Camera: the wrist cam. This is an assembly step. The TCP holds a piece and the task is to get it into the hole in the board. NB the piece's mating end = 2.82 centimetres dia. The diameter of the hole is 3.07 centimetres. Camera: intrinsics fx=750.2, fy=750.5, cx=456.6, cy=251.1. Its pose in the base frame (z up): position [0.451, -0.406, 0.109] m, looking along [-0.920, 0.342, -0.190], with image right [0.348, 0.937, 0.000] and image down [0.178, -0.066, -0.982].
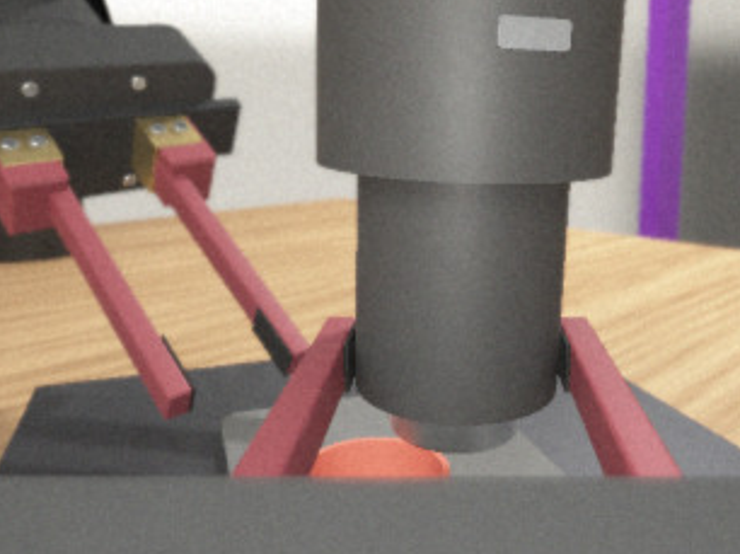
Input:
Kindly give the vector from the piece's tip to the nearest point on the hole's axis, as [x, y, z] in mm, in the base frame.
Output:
[-7.6, -16.2, 0.0]

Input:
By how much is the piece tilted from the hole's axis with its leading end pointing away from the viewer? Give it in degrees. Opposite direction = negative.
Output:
2

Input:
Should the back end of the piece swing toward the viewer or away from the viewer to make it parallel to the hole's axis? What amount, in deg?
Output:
away, 2°

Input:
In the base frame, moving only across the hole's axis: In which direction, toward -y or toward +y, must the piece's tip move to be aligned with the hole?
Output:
-y

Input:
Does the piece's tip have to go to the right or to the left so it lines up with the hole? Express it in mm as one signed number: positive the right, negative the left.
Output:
-17.7

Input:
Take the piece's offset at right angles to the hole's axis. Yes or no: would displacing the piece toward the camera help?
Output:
No

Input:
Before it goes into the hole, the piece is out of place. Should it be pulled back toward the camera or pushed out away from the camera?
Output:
Pushed out
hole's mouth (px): (373, 470)
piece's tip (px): (454, 424)
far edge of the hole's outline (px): (376, 440)
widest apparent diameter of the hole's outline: 141 px
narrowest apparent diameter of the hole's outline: 66 px
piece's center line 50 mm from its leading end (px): (462, 192)
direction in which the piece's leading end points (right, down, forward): [-0.04, 0.98, 0.22]
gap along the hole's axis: 11.6 mm
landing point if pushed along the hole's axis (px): (454, 473)
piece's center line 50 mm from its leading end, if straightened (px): (454, 191)
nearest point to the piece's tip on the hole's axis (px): (372, 421)
